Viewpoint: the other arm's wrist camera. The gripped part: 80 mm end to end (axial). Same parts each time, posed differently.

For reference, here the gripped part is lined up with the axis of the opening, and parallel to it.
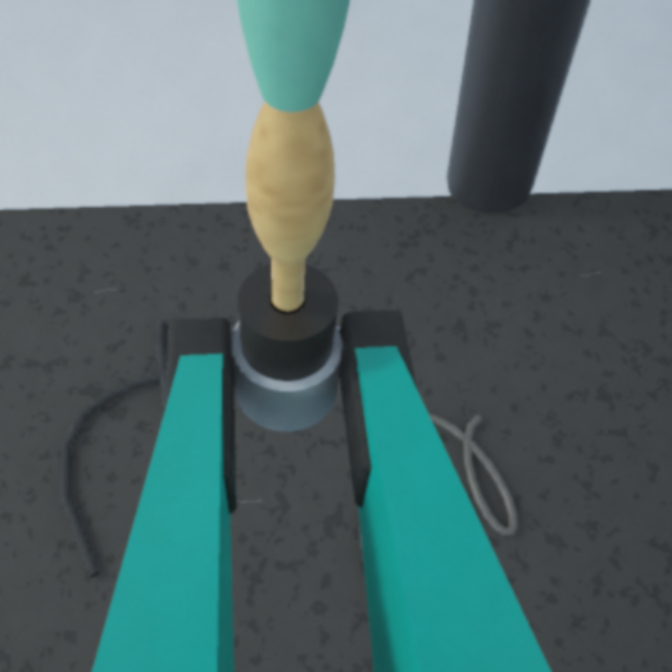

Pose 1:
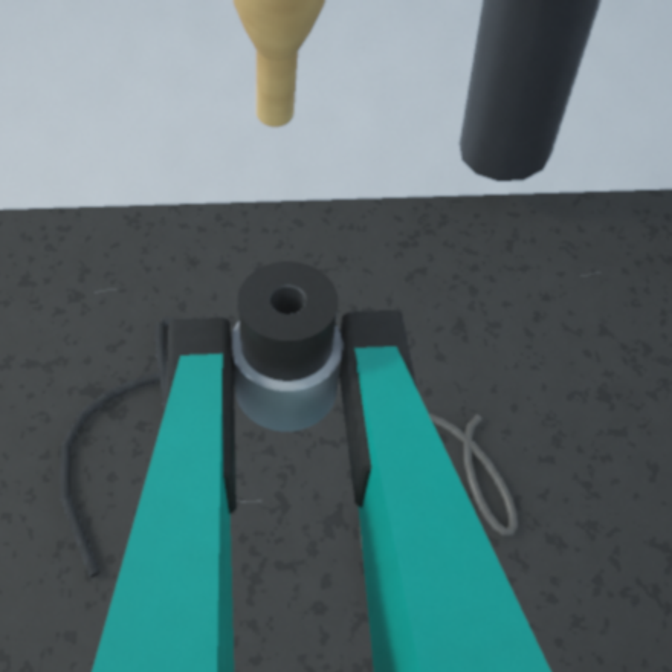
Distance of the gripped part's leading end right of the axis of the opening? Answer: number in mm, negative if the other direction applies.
-1.8
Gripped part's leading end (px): [275, 113]
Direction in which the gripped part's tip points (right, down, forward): [-0.02, 0.40, 0.92]

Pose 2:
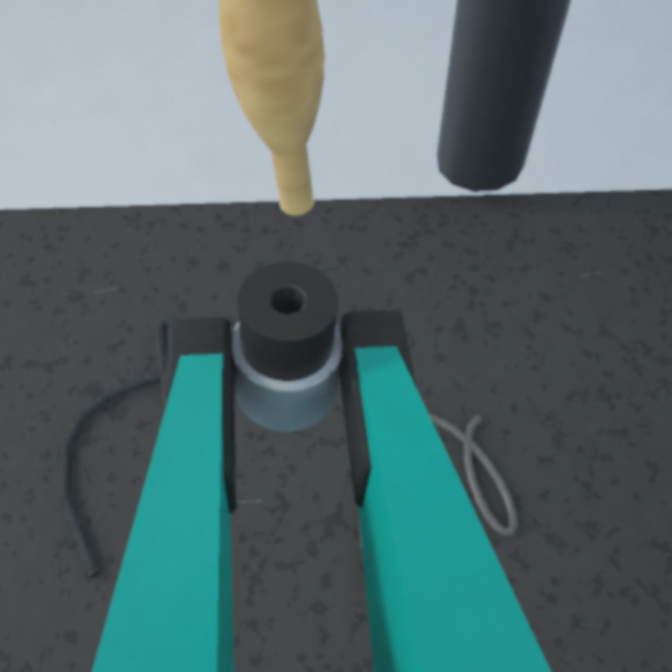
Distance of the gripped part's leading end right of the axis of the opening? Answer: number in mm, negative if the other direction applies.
1.0
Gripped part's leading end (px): [297, 203]
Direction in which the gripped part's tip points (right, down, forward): [0.15, 0.55, 0.82]
